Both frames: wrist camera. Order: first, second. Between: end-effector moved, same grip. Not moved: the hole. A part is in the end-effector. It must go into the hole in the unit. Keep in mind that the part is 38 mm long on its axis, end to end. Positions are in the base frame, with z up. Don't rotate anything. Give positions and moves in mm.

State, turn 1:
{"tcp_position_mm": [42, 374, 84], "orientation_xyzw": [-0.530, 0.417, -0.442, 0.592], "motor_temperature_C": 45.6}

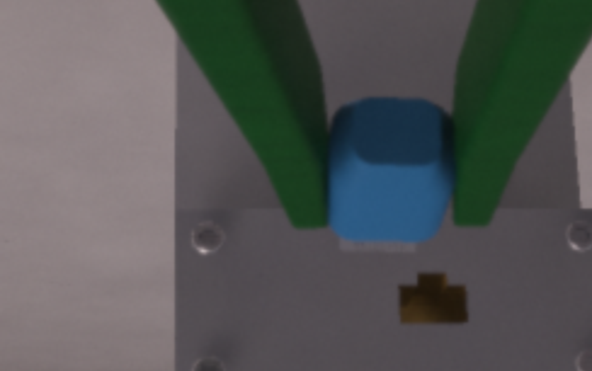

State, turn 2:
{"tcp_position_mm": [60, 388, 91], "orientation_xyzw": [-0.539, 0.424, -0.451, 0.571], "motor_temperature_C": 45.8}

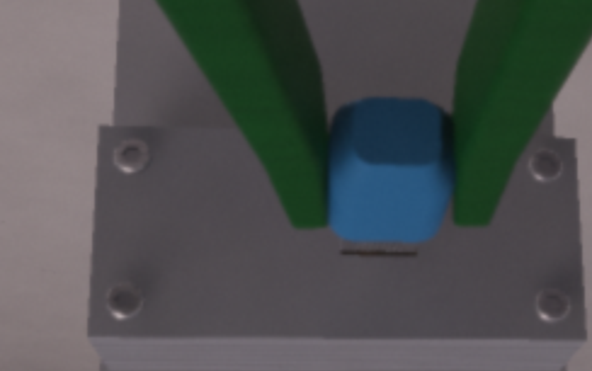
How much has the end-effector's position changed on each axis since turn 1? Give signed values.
[18, 14, 7]
